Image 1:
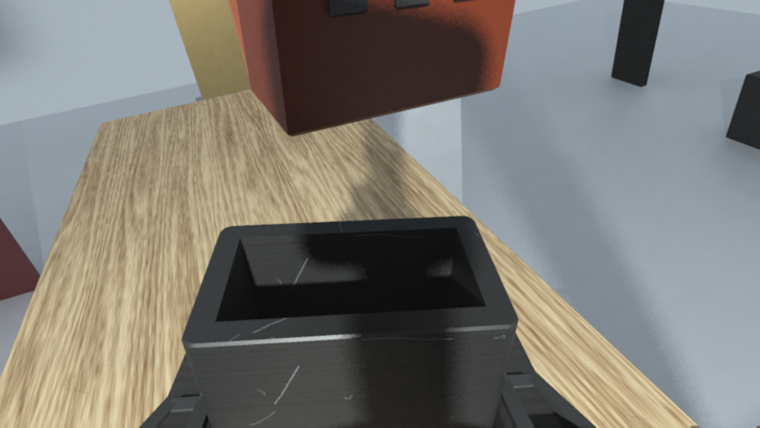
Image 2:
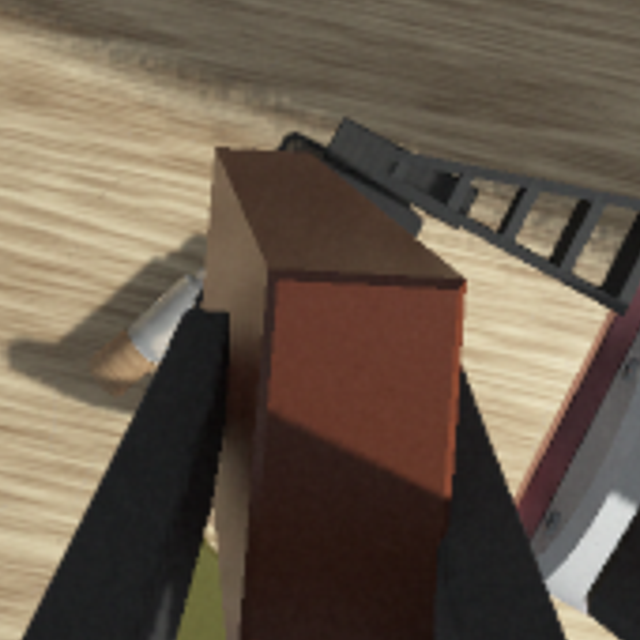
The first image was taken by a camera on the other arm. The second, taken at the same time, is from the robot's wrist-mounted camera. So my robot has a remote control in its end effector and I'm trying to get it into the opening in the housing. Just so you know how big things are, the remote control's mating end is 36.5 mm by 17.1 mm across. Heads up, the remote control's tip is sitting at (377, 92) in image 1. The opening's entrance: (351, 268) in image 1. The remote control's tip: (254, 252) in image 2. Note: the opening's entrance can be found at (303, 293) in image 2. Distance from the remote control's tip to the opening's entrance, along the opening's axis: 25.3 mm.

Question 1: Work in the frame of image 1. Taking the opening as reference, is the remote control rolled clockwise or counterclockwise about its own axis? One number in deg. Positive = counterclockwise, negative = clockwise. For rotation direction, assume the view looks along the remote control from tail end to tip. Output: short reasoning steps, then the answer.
Across its tip, its midline runs from (274, 114) to (463, 75)
Matched to the opening, that would run from (268, 94) to (482, 91)
So it's rolled about 24° counterclockwise
=> 24
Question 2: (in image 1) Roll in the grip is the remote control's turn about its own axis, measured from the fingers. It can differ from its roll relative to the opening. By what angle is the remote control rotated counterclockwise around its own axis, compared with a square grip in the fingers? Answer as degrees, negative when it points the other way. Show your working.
Across its tip, its midline runs from (274, 114) to (463, 75)
Square in the fingers, that would run from (275, 115) to (461, 74)
So it's rolled about 2° clockwise
=> -2
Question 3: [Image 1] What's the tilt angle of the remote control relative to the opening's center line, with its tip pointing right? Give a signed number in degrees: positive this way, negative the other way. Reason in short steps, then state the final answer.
Tip at (377, 92)
10 mm back along its center line: (378, 29)
If it were straight, that would be at (377, 27)
The difference has a component of 0.8 px right
At about 6.65 px/mm, that's 0.8 / 6.65 = 0.1 mm
Its tail end leans asin(0.1 / 10) = 1° that way, so its tip points left
=> -1
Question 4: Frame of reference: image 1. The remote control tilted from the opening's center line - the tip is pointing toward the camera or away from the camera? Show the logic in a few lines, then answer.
If it were straight, the remote control would be seen about 71° from end-on
It's seen about 67° from end-on
Its tail end leans 71 - 67 = 4° toward the camera, so its tip points away from the camera
=> away
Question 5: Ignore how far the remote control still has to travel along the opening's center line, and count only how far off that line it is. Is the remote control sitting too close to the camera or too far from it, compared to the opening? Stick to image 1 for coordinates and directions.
Too far
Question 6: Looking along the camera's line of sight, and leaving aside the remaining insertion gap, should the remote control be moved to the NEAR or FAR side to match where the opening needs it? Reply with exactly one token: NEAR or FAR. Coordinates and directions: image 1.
NEAR
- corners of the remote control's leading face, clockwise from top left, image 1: (258, 95), (438, 61), (491, 90), (292, 136)
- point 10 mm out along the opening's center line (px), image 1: (349, 219)
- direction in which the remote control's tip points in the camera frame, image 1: [-0.02, 0.79, 0.61]
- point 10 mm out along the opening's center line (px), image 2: (304, 301)
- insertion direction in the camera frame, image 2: [-0.06, 0.06, 1.00]
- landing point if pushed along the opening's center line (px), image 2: (255, 235)
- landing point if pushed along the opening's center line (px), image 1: (377, 221)
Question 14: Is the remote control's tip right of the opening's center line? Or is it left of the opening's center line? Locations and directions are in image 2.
left
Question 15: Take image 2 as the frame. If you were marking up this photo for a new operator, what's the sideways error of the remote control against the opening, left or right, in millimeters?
Left, 9.4 mm
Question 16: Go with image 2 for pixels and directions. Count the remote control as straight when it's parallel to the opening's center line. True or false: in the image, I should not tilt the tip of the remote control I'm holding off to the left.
True
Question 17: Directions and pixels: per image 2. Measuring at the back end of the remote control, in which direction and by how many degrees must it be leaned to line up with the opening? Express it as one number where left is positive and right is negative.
+4°
